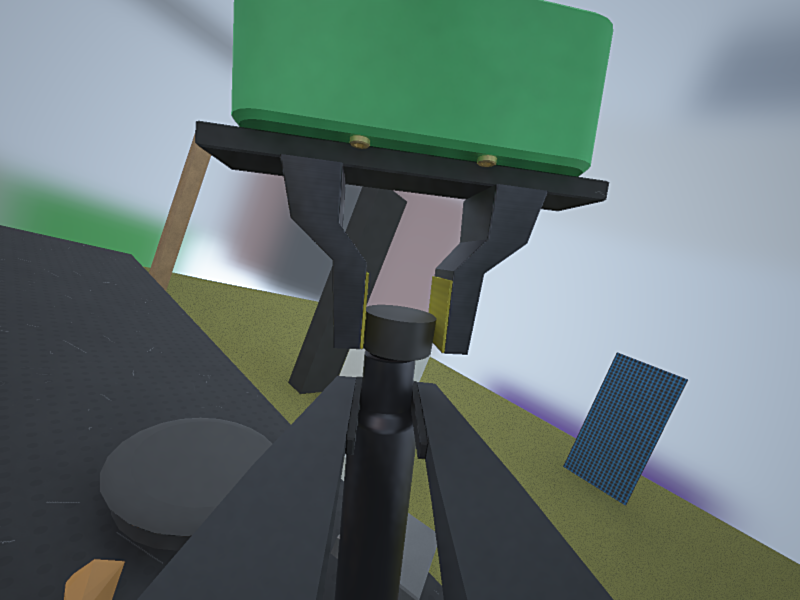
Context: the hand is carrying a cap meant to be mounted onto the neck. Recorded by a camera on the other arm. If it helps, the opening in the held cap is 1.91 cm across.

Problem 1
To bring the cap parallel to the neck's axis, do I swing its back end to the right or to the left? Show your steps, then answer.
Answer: Leading end at [395, 347]
10 mm back along its center line: [399, 318]
If it were straight, that would be at [398, 318]
The difference has a component of 1.2 px to the right
At about 3.03 px/mm, that's 1.2 / 3.03 = 0.4 mm
Its back end leans asin(0.4 / 10) = 2° that way, so its leading end points to the left
Final answer: Left
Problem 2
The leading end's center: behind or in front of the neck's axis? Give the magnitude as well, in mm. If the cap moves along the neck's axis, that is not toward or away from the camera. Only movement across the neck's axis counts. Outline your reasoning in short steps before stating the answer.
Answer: Leading end at [395, 347], neck at [390, 353]
Gap along the axis ≈ 2.9 mm
Pushed straight on, it lands at [394, 356]
Its miss has a component of 2.4 px toward the viewer
Scale that way ≈ 0.96 px/mm
Offset = 2.4 / 0.96 = 2.5 mm
Final answer: In front, 2.5 mm
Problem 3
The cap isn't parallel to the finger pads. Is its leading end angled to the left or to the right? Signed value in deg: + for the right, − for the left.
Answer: -2
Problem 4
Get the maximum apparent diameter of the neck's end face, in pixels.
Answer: 52 px
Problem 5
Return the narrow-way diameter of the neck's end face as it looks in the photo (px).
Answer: 17 px
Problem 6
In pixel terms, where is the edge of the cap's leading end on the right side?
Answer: [430, 352]
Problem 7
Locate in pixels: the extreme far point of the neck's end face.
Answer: [391, 345]
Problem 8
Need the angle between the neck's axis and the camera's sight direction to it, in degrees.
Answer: 72 degrees
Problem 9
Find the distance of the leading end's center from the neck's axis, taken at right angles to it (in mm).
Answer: 3.0 mm
